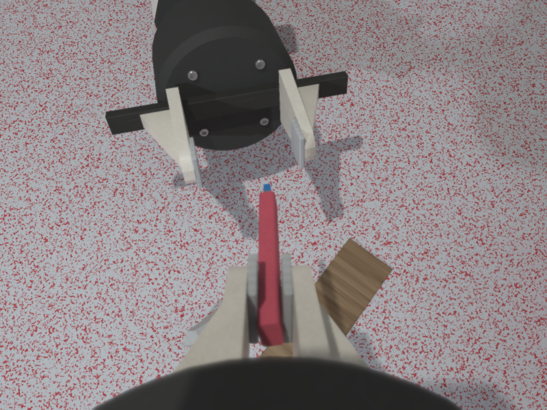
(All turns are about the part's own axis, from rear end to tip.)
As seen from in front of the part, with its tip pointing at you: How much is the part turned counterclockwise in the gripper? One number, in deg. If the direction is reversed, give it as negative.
-9
